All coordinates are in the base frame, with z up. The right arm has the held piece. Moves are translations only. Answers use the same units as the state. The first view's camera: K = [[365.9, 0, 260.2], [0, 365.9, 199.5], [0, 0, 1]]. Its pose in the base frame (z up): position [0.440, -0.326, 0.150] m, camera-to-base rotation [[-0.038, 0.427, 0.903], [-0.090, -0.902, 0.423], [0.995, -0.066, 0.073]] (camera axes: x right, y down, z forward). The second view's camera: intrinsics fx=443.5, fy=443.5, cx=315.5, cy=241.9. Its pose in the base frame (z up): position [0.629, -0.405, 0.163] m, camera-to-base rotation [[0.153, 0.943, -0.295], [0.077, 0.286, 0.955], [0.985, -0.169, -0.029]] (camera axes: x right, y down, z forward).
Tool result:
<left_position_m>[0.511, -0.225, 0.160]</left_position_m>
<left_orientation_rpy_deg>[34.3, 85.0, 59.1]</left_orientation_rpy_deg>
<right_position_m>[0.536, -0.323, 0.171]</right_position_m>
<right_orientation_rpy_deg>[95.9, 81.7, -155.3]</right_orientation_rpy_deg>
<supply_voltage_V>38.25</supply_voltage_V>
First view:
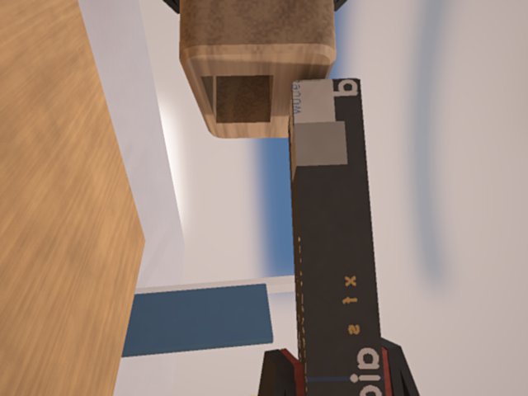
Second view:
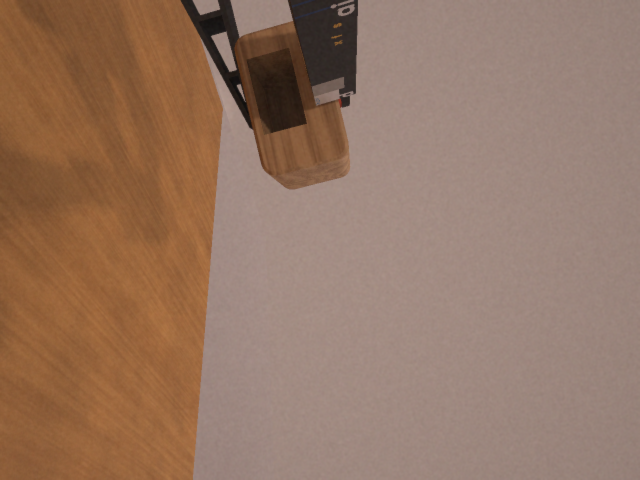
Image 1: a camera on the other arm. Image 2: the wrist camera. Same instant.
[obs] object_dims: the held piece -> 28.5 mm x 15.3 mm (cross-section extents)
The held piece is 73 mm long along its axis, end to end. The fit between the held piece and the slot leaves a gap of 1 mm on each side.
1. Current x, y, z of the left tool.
[0.511, -0.225, 0.160]
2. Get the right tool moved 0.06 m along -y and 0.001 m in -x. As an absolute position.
[0.535, -0.383, 0.171]
